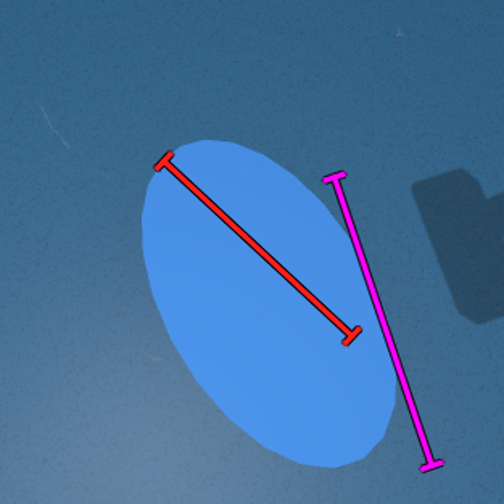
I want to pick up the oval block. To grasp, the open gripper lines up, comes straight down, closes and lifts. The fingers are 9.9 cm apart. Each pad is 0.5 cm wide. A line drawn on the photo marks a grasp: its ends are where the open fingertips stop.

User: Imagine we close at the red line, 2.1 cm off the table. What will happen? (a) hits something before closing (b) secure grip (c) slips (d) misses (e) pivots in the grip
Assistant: a
